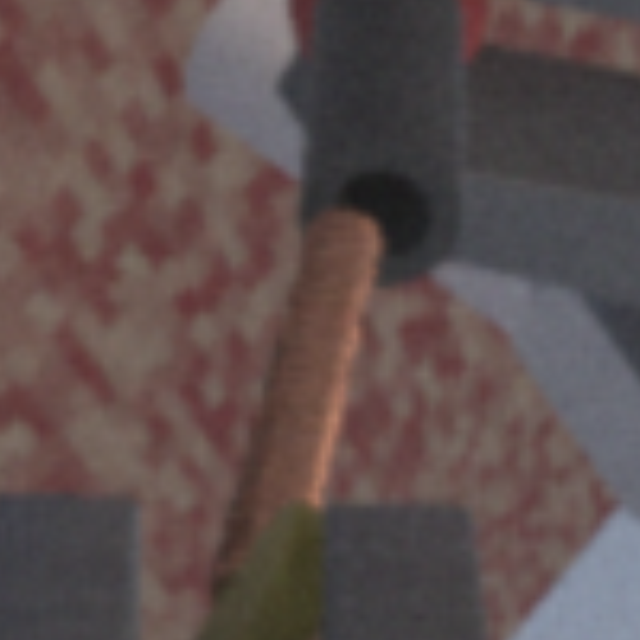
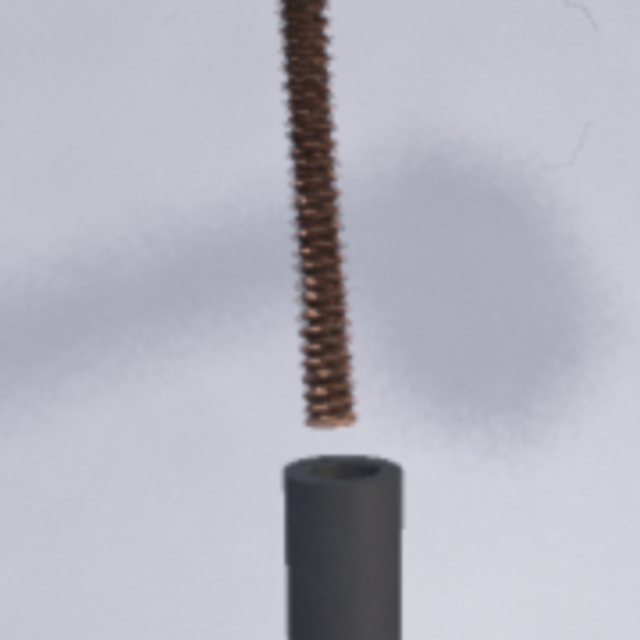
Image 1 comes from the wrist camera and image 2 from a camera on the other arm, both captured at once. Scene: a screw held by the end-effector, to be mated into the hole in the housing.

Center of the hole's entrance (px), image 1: [379, 215]
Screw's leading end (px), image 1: [343, 242]
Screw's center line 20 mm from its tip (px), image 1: [286, 458]
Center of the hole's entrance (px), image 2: [343, 469]
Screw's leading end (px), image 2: [331, 424]
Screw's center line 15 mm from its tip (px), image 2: [315, 196]
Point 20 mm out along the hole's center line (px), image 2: [340, 165]
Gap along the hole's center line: 3 mm
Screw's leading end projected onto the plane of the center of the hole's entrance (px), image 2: [331, 463]
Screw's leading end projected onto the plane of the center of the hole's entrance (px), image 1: [344, 215]

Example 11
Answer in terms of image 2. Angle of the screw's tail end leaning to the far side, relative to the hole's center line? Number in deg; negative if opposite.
+5

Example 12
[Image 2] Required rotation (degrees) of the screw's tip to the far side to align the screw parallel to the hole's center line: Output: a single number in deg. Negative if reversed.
+5

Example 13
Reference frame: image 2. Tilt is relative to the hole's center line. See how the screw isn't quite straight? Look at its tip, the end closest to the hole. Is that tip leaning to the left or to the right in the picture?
Right

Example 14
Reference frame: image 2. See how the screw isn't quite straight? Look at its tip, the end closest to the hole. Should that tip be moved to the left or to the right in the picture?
Left

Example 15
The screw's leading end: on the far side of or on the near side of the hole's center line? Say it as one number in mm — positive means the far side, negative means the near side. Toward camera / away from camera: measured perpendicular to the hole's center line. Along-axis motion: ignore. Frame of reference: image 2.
+2

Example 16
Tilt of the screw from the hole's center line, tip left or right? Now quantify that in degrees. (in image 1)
6° right

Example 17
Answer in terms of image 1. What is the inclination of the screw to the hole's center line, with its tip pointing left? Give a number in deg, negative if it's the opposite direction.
-6

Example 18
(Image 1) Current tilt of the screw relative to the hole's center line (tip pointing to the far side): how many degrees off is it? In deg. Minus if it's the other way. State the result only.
-1

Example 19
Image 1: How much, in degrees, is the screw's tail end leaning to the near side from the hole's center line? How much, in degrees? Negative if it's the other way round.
-1
